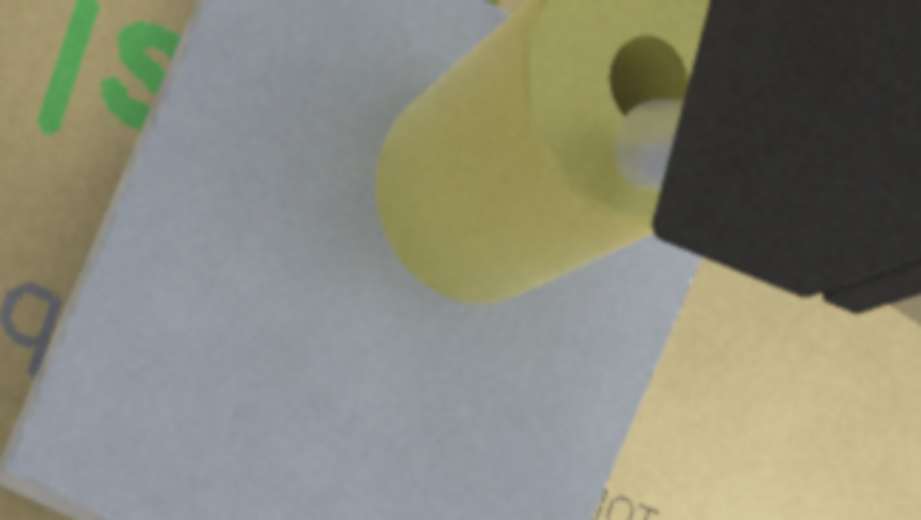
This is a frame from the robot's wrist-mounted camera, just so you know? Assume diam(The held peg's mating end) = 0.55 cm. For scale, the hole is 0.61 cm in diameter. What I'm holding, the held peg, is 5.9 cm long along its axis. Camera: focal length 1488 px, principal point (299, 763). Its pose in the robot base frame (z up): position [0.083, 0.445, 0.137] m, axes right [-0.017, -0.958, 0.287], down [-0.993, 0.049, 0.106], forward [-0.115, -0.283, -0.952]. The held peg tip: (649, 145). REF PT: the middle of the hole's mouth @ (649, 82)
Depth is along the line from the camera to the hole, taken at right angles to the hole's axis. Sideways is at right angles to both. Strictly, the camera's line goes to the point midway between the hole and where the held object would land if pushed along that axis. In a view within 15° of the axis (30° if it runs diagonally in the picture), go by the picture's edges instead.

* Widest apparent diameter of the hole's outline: 93 px
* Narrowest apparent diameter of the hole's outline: 78 px
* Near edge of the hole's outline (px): (614, 102)
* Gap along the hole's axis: 0.3 cm
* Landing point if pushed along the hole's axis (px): (626, 158)
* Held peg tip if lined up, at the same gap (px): (672, 66)
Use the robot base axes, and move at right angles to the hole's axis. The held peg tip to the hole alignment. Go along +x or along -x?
+x
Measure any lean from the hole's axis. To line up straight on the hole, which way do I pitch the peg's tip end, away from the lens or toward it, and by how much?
Toward the lens, 12°
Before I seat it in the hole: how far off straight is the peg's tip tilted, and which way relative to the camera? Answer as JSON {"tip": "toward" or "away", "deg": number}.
{"tip": "away", "deg": 12}
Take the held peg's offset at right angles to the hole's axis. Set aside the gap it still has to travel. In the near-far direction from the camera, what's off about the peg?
It's too near the camera.
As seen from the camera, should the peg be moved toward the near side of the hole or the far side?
far
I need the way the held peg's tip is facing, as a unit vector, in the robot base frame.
[0.30, -0.06, -0.95]
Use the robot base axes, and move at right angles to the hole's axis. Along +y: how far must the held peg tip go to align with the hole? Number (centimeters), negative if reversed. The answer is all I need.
-0.2
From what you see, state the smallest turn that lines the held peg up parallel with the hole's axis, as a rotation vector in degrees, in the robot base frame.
[4, 17, 0]
